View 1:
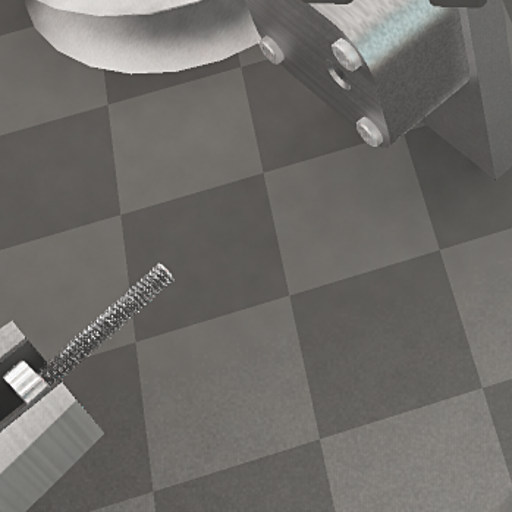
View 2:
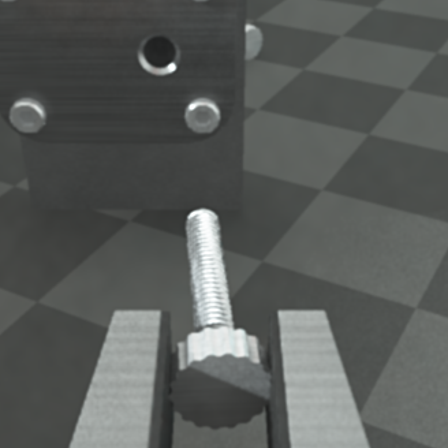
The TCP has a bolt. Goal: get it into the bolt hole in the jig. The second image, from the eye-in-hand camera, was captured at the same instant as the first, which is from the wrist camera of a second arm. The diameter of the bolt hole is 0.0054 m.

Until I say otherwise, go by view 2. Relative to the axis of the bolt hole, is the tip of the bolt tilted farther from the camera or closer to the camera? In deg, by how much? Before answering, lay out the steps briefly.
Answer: If it were straight, the bolt would be seen about 33° from end-on
It's seen about 32° from end-on
Its back end leans 33 - 32 = 1° closer to the camera, so its tip points farther from the camera
=> farther, 1 degree
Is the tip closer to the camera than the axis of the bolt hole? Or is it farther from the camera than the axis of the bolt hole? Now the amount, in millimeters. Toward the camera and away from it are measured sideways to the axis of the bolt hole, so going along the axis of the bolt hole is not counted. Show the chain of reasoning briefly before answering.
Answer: View 2: tip at (202, 222), bolt hole at (159, 54)
View 1: tip at (166, 271), bolt hole at (337, 74)
Let g be the gap along the axis, d the offset away from view 2's camera, and s the offset to the right in view 2
s ≈ 8.1 mm
In view 2 it looks 18.2 mm out along the axis: 0.37 g + 0.93 d - 0.08 s = 18.2
In view 1 it looks 42.3 mm out along the axis: 0.96 g + 0.25 d - 0.15 s = 42.3
Solving: g = 44.7 mm, d = 2.5 mm
=> farther, 2.5 mm
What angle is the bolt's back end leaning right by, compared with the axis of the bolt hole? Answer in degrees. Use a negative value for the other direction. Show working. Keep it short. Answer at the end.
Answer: Tip at (202, 222)
20 mm back along its center line: (214, 328)
If it were straight, that would be at (198, 331)
The difference has a component of 15.0 px right
At about 9.97 px/mm, that's 15.0 / 9.97 = 1.5 mm
Its back end leans asin(1.5 / 20) = 4° that way, so its tip points left
=> 4
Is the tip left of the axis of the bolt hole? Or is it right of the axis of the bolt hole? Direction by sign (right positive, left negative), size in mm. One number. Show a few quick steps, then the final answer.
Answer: Tip at (202, 222), bolt hole at (159, 54)
Gap along the axis ≈ 44.8 mm
Pushed straight in, it lands at (207, 75)
Its miss has a component of 49.6 px right
Scale that way ≈ 6.12 px/mm
Offset = 49.6 / 6.12 = 8.1 mm
=> 8.1
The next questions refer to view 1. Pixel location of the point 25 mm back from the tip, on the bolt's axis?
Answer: (44, 380)
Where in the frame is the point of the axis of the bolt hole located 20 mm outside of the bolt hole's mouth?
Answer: (250, 142)
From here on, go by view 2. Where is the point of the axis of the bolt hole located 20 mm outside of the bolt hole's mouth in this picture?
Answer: (150, 107)
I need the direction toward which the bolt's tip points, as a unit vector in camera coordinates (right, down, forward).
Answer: [-0.08, -0.59, 0.80]
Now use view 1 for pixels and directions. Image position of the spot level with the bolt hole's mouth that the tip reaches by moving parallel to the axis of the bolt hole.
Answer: (368, 109)
